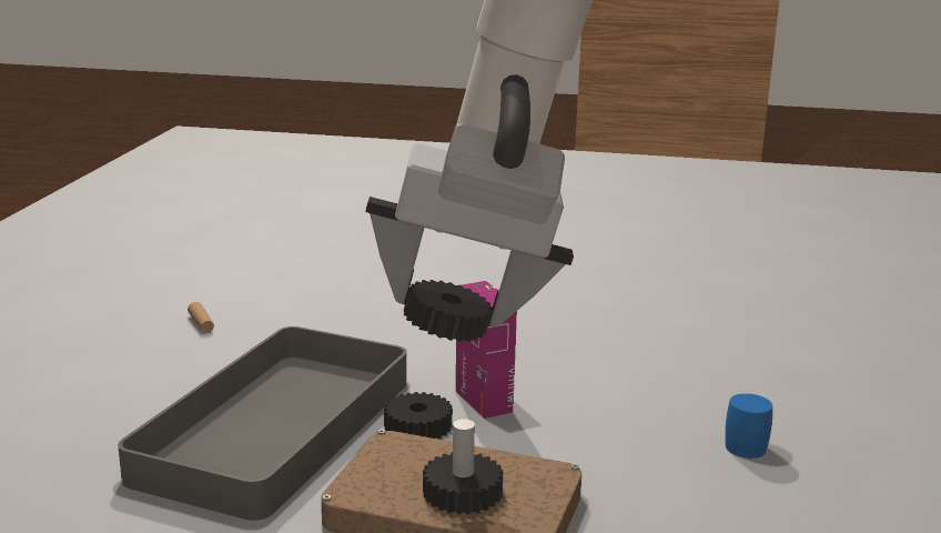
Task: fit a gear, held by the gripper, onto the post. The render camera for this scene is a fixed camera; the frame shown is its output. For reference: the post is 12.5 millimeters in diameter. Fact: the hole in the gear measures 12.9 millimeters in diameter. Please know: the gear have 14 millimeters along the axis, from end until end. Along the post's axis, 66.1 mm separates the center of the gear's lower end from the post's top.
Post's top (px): (464, 424)
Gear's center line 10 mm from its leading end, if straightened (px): (444, 304)
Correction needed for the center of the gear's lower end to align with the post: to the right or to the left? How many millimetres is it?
Right, 11.8 mm
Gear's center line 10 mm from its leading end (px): (449, 305)
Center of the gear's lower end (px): (444, 321)
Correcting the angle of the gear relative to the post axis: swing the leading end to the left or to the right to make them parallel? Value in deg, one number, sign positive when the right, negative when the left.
+14.1
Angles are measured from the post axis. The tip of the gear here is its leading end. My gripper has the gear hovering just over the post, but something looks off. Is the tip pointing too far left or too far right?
Too far left.
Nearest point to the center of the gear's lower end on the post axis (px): (466, 318)
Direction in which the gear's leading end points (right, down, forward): [-0.26, 0.90, 0.34]
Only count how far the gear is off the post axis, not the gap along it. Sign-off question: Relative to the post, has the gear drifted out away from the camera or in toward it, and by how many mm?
In toward the camera, 4.5 mm
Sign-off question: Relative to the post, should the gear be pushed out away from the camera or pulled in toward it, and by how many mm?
Out away from the camera, 4.5 mm
